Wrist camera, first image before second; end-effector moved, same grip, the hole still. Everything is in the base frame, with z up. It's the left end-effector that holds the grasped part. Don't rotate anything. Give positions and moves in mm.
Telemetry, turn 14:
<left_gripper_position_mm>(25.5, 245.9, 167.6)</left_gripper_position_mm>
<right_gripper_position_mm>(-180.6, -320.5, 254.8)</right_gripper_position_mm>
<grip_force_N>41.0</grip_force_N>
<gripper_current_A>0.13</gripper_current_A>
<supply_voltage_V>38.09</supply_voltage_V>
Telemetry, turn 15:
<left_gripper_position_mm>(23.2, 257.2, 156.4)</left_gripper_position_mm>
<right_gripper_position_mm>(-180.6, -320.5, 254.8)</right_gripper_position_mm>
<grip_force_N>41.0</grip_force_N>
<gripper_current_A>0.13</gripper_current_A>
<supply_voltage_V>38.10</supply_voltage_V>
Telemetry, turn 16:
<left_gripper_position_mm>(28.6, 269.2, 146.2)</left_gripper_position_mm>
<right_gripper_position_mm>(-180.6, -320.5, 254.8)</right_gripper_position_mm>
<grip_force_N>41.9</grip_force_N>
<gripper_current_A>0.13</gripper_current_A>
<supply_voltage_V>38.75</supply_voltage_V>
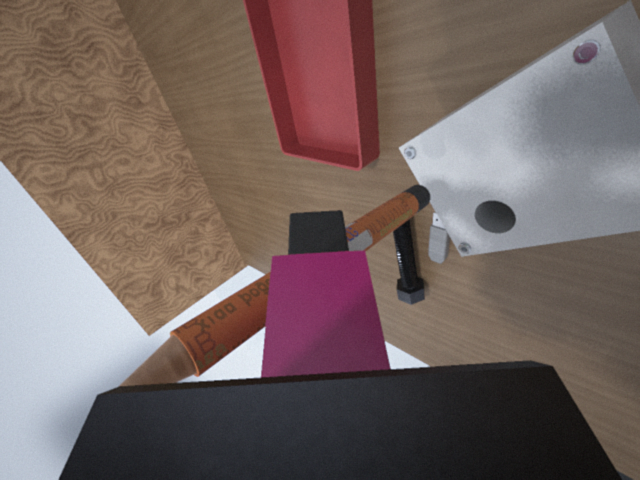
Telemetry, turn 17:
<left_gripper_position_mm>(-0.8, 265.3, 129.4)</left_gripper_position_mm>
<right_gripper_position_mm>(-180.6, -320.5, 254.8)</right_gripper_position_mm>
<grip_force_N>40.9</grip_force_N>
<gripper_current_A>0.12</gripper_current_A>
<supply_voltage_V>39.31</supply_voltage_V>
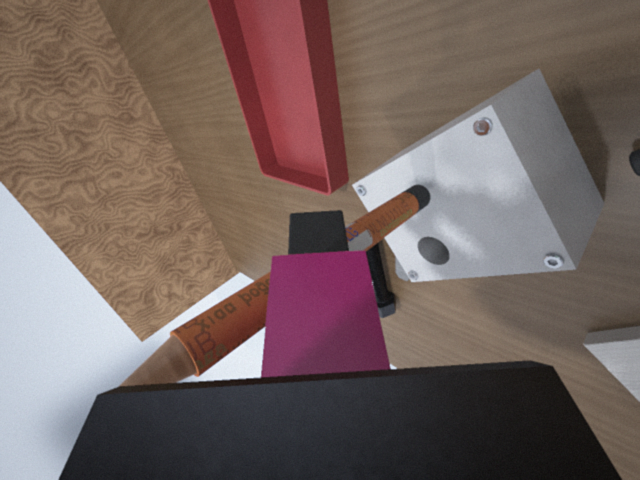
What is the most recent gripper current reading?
0.12 A

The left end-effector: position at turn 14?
(25.5, 245.9, 167.6)
